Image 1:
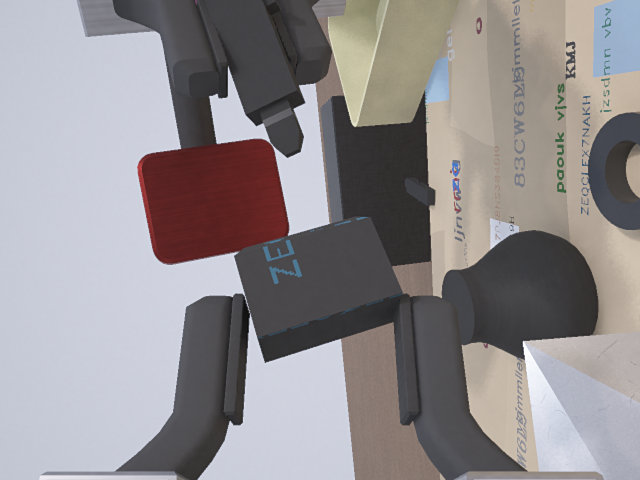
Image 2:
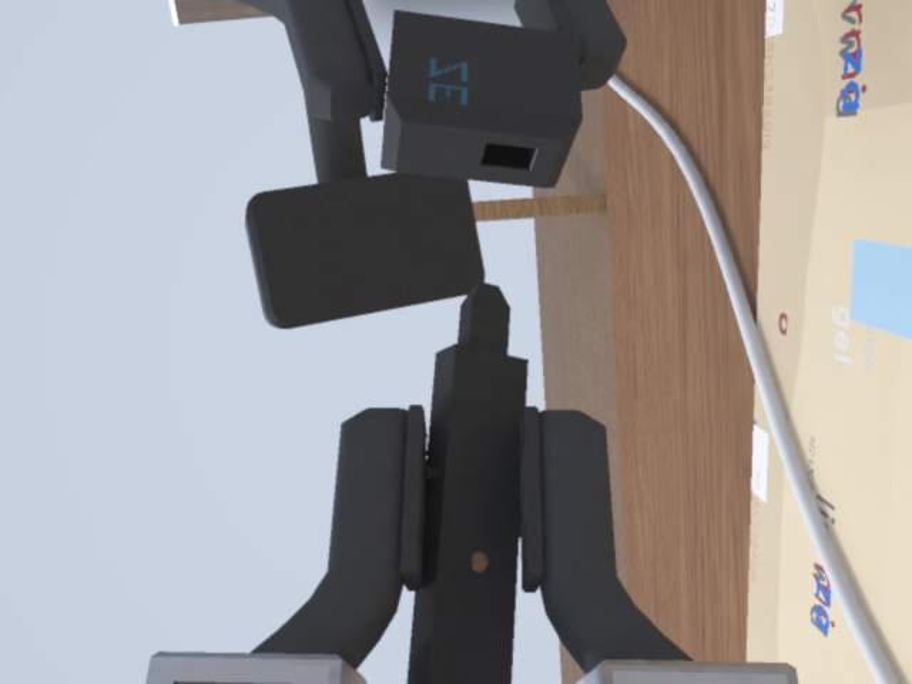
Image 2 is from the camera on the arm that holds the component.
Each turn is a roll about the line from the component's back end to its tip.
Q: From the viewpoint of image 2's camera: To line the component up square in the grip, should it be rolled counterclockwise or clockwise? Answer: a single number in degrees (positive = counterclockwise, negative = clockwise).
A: +29
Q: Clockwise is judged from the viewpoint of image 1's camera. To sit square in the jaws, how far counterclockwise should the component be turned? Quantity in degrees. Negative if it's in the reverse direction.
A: -29
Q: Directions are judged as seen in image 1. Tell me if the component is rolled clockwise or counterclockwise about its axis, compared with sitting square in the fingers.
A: counterclockwise
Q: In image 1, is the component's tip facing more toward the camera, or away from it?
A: toward
